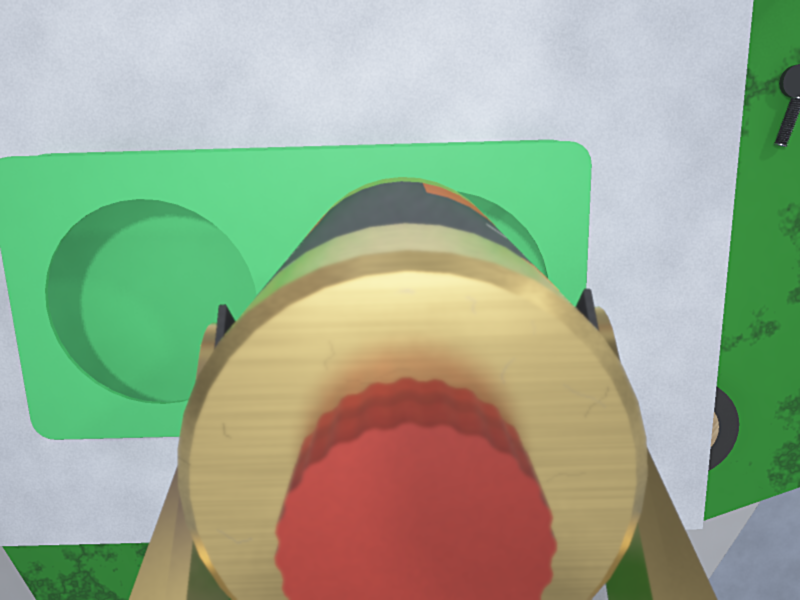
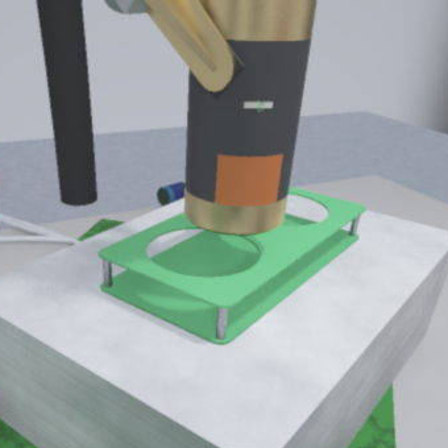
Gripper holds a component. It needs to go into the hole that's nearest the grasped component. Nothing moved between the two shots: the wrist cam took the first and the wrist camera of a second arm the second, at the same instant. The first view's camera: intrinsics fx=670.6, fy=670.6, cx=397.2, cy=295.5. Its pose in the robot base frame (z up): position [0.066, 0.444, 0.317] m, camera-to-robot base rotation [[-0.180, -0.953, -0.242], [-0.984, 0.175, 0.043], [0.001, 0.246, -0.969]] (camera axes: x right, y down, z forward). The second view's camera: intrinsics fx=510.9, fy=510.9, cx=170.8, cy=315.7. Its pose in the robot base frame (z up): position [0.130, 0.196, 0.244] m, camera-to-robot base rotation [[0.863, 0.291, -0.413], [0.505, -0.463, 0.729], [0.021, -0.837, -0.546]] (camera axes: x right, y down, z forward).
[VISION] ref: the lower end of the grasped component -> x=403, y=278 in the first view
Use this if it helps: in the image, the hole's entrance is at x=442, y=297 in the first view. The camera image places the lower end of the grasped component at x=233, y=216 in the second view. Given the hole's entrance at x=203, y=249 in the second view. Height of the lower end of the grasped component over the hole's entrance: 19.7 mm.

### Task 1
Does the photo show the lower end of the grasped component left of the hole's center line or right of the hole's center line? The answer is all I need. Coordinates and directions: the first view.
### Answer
left

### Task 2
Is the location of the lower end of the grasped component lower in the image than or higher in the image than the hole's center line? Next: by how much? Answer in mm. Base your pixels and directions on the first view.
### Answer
10.7 mm higher

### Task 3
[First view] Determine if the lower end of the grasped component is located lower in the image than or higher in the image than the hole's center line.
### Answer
higher
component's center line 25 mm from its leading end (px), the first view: x=404, y=300
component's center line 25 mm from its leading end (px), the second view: x=237, y=172
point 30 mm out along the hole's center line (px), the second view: x=206, y=199
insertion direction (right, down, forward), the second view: [-0.02, 0.84, 0.55]
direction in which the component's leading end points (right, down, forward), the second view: [-0.02, 0.84, 0.55]
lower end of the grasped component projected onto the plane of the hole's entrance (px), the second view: x=230, y=248
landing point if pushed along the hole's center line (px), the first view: x=403, y=264

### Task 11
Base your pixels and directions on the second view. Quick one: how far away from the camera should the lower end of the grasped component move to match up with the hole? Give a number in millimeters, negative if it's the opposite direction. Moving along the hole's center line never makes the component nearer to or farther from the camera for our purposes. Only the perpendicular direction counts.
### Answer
-4.2

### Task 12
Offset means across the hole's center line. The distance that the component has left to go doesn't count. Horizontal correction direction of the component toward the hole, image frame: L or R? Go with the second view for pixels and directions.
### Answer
L

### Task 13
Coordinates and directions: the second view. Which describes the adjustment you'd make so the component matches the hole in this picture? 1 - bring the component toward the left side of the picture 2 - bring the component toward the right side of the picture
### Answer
1
